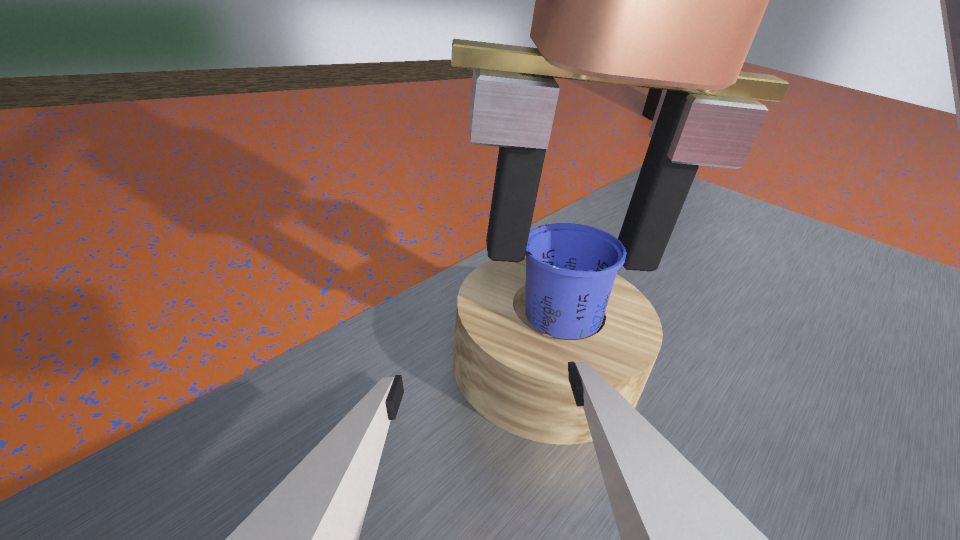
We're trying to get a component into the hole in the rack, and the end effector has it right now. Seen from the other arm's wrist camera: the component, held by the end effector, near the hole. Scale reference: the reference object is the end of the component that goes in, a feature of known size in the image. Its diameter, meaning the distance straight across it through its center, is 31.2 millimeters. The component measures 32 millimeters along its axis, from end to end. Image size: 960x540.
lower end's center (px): [563, 314]
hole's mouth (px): [559, 307]
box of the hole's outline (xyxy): [512, 280, 605, 339]
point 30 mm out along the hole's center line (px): [573, 248]
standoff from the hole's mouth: 1.9 mm
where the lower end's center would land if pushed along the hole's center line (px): [562, 318]

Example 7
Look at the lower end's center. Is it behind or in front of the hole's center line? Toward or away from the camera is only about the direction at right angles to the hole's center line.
in front

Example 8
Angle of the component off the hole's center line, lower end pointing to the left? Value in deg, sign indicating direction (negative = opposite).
-4.4

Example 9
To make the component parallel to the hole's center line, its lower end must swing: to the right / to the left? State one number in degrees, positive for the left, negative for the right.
4.4

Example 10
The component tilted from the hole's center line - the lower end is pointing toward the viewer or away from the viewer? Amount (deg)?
2.1 degrees toward
